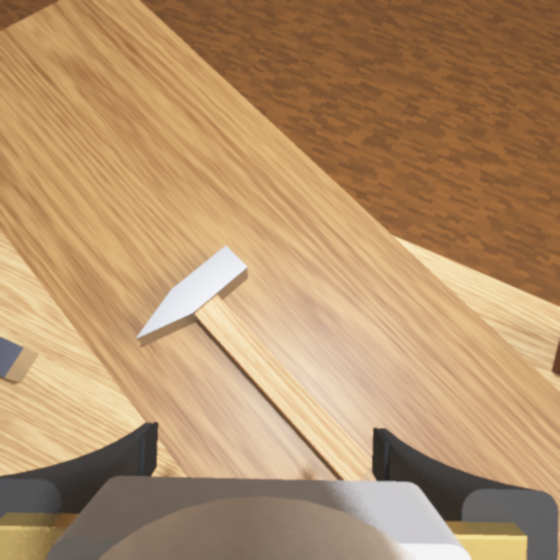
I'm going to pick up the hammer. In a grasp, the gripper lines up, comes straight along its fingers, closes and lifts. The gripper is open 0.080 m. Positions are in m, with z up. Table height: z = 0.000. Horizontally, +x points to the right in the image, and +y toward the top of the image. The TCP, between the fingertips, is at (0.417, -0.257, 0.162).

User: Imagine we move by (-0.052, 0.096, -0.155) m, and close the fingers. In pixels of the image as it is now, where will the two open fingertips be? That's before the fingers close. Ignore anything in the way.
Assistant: (147, 313) and (251, 316)

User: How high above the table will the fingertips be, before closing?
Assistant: 0.008 m

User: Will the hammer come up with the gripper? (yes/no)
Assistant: no
